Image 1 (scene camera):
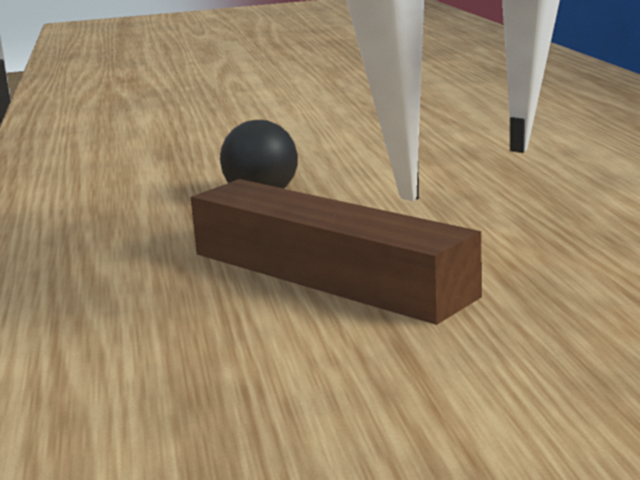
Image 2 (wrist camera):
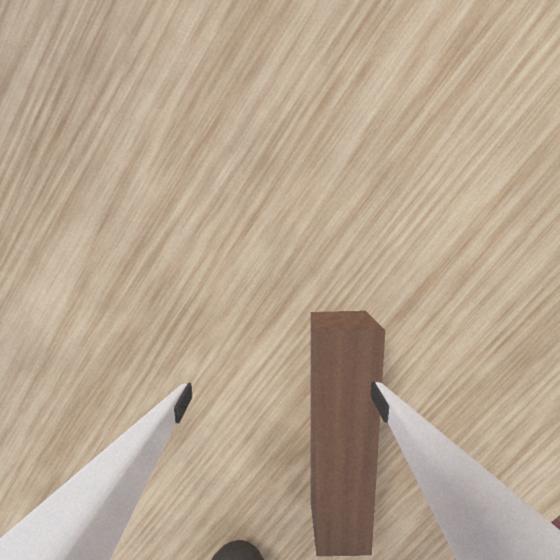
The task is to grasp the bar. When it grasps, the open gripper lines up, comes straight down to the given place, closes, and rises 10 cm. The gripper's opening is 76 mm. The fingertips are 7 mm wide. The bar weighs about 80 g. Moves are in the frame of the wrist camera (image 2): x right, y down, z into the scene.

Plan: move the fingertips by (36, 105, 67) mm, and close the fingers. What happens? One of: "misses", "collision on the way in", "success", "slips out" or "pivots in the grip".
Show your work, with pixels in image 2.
Open fingertips: (277, 503) and (389, 502)
Their height above the table: 3 mm
Way in: clear.
The fingers overlap it by 27 mm from their tips.
Width at the pads: 32 mm
Once gripped, the pads press on it head-on.
Weight: about 80 g
Center of mass: (341, 433), 65 mm horizontally from the middle of where it's gripped
The pads can hold that.
Answer: success
